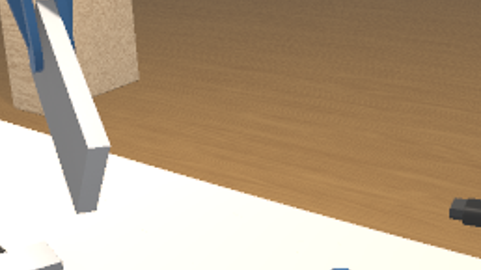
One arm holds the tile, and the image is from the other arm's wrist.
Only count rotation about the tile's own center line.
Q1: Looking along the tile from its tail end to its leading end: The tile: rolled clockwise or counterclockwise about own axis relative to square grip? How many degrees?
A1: 7° counterclockwise
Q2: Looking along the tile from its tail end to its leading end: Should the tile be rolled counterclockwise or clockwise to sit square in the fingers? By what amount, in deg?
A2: 7° clockwise
